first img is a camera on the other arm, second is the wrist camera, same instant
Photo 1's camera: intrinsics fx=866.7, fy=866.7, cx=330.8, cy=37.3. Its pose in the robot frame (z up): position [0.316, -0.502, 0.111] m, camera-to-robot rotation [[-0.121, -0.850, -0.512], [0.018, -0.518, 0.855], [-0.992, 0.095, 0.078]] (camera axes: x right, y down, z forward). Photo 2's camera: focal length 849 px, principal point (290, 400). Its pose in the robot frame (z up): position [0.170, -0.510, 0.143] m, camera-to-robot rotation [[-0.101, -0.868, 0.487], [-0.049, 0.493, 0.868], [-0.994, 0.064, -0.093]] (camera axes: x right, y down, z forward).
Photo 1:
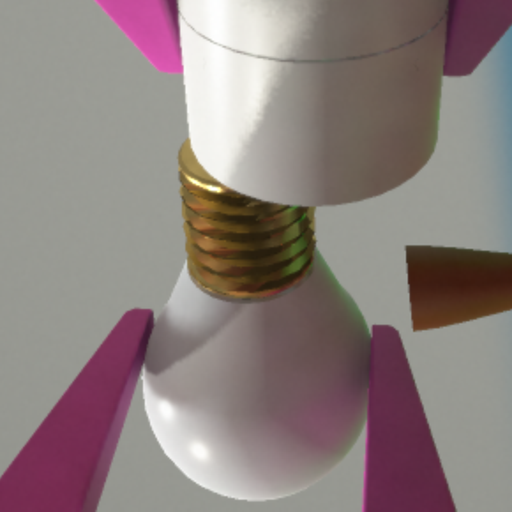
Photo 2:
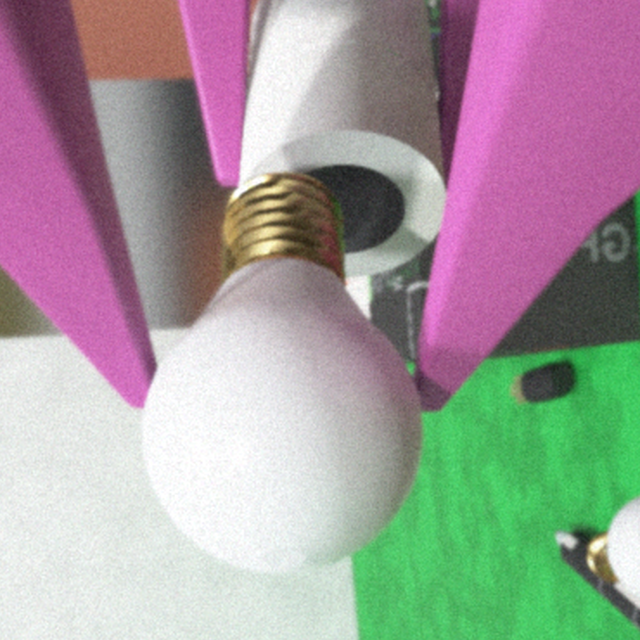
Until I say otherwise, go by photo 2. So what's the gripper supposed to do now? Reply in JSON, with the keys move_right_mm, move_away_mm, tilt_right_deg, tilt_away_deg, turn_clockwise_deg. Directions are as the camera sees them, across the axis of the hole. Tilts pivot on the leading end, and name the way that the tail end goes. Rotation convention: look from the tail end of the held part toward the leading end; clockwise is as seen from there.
{"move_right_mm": 8.4, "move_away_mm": 1.9, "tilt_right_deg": -2, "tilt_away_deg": 4, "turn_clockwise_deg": 0}

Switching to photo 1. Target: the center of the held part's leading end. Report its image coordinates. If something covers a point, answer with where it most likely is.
(244, 147)

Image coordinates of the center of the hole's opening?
(314, 125)

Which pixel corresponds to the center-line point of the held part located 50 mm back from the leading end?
(265, 436)

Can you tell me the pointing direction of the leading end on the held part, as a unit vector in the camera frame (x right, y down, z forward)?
[-0.02, -0.90, -0.43]

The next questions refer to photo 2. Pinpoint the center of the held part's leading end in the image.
(283, 215)

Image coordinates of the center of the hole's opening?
(341, 212)

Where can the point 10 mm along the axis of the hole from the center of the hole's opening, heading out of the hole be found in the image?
(342, 265)

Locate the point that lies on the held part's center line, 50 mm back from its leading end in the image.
(283, 533)

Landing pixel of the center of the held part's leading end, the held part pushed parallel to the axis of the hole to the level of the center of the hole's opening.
(283, 202)

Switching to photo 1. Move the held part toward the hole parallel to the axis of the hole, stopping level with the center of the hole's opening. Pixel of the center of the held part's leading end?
(243, 130)

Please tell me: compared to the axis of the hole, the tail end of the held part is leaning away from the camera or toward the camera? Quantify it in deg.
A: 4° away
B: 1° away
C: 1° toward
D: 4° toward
D

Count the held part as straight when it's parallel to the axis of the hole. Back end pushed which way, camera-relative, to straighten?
Away from the camera.

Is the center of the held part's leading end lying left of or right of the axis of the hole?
left

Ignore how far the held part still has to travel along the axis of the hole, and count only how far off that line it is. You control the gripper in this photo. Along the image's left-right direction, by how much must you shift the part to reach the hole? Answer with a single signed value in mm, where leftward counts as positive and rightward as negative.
-8.6 mm
